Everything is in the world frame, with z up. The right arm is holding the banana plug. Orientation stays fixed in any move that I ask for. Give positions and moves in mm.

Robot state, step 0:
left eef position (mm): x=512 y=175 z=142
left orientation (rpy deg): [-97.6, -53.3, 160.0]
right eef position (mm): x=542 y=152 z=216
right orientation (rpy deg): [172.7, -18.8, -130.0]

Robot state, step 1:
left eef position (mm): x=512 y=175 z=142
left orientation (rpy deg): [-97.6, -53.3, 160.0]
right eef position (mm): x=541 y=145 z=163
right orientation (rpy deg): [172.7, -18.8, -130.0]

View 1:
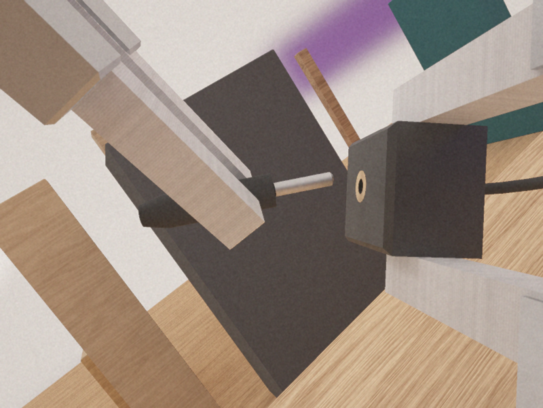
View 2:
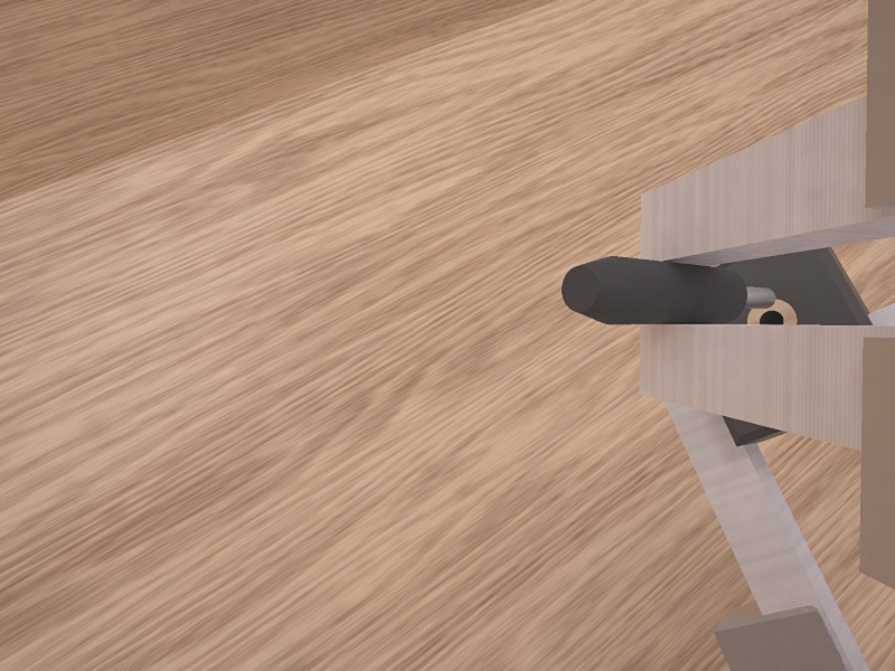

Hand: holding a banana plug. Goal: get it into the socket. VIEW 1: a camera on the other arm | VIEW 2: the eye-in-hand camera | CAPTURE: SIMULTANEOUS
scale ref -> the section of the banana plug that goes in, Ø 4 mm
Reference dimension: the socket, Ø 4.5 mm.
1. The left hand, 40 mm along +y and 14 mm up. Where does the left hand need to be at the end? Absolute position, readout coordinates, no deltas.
x=512 y=215 z=156
